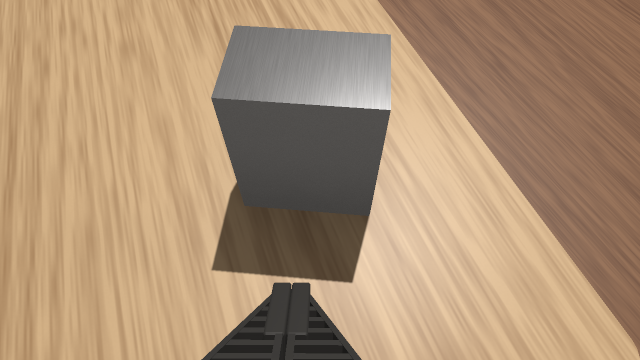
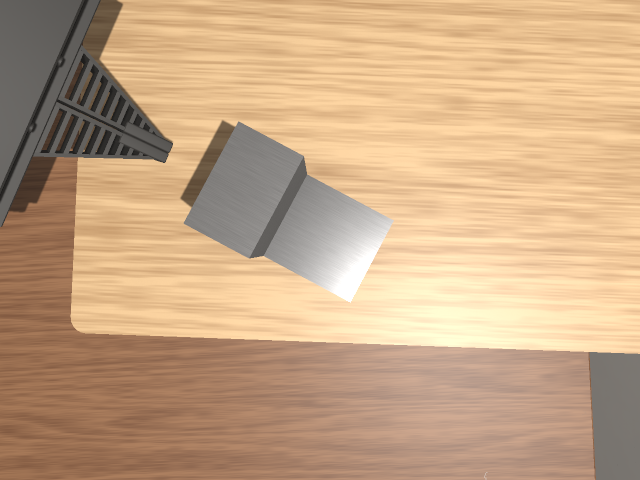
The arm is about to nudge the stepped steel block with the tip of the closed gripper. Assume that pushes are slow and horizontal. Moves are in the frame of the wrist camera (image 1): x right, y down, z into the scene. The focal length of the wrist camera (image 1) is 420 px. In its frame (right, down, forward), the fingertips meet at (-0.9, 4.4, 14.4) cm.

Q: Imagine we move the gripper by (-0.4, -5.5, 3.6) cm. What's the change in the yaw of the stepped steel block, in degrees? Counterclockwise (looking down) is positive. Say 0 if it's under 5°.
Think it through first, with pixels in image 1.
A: The push goes from (292, 308) to (288, 153).
In image 1, it goes mostly up.
The center of mass is at (312, 116). Projected to the push's height, it's at (313, 133).
The push's line passes left of the center of mass.
Pushing up, left of the center of mass, turns it clockwise.
Answer: -6

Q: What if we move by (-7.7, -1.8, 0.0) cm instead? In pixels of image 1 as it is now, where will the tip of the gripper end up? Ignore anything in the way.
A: (68, 256)

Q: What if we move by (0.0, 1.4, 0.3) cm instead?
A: (293, 345)

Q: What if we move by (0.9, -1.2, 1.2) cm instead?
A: (319, 267)

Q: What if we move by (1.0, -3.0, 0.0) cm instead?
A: (322, 220)
